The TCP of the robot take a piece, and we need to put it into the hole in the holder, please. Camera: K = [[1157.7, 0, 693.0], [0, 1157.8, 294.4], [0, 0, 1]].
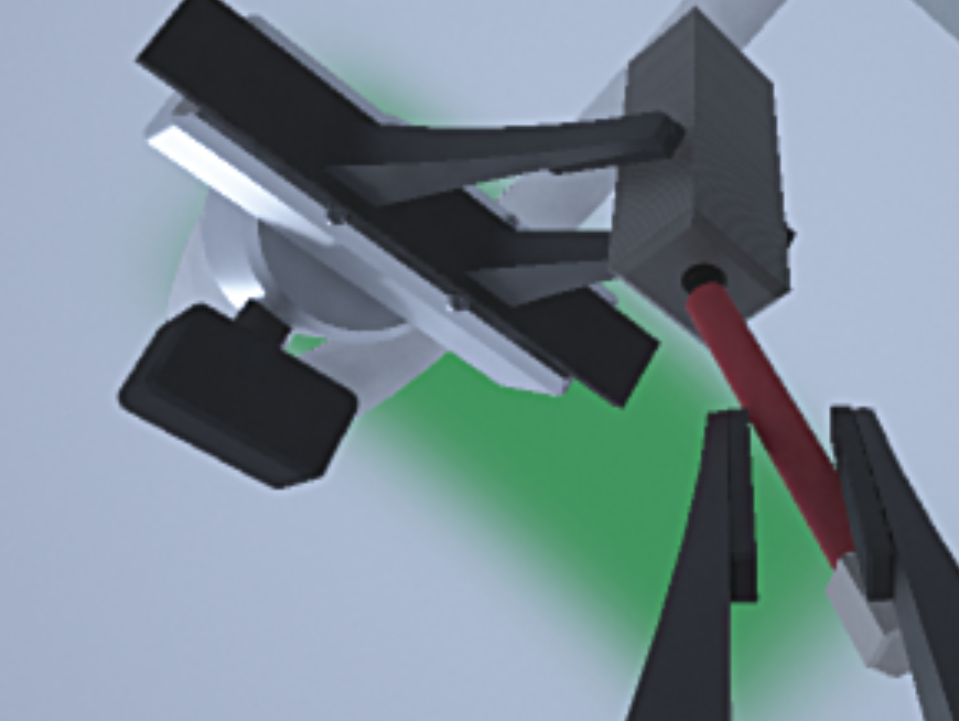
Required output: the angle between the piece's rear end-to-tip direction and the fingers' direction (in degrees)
32°

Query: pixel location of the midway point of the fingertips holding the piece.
[789, 425]

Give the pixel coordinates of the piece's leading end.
[704, 297]

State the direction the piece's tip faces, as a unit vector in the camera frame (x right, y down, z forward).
[-0.34, -0.59, 0.73]

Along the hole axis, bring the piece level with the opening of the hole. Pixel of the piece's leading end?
[704, 274]

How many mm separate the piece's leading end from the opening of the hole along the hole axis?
5 mm

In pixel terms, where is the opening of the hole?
[704, 281]

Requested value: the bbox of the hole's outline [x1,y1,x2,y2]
[680, 263, 727, 299]

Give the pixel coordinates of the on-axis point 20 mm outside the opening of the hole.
[703, 388]

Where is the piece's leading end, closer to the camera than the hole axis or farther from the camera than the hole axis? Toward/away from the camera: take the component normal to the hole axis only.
Closer

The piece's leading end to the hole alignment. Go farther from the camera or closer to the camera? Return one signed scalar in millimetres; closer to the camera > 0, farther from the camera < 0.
-1

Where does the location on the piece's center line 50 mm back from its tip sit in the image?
[883, 601]
